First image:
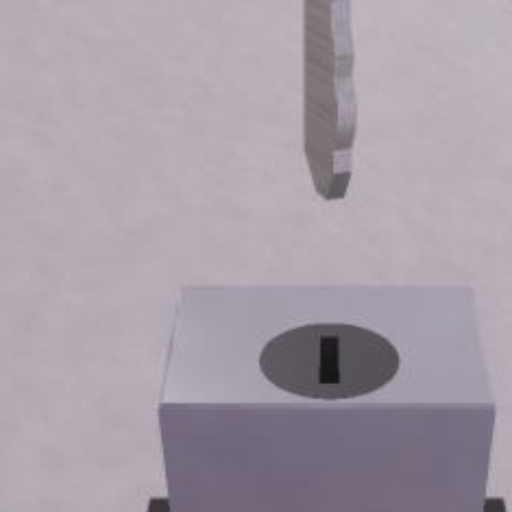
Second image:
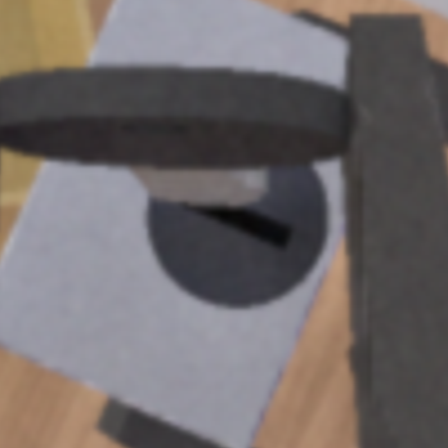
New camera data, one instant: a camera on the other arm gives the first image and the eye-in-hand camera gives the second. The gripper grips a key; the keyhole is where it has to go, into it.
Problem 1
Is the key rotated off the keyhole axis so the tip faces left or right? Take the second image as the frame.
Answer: right
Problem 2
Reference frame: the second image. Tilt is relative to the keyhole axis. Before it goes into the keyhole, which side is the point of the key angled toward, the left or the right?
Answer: It's angled toward the right.
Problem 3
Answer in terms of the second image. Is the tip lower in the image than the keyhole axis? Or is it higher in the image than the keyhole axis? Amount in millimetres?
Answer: 1 mm higher
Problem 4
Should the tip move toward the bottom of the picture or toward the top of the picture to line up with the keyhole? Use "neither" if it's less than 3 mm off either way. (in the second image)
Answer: neither
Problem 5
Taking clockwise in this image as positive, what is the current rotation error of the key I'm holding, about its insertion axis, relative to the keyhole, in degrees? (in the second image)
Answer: -22°
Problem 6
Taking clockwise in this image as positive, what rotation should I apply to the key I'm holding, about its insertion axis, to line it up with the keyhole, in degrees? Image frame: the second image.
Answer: +22°
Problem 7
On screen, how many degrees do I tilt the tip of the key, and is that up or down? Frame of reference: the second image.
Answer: 3°, up
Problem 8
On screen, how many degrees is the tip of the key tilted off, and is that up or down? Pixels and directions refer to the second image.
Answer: 3°, down
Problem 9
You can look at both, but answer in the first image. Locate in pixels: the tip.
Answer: (330,194)
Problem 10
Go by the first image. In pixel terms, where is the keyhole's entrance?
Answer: (329,359)
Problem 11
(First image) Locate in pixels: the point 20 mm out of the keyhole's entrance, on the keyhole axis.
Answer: (329,177)
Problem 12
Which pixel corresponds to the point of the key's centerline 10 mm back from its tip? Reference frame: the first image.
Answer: (331,84)
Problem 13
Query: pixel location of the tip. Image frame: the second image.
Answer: (221,192)
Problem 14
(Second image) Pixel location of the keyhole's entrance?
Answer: (237,216)
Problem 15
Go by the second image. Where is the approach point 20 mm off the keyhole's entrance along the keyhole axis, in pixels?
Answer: (237,197)
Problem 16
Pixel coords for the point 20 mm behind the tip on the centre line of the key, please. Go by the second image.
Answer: (192,153)
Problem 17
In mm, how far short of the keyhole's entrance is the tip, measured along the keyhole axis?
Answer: 18 mm
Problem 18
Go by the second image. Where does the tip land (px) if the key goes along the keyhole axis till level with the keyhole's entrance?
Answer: (223,210)
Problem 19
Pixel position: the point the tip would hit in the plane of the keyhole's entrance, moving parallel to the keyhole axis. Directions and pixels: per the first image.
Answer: (329,353)
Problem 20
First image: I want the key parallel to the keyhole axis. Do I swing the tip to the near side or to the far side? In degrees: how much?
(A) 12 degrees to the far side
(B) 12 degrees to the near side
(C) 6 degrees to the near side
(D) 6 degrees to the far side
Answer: D
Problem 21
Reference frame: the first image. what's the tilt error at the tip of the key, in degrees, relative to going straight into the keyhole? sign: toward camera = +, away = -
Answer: +6°
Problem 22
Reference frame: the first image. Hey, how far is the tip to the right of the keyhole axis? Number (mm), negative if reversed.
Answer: 0
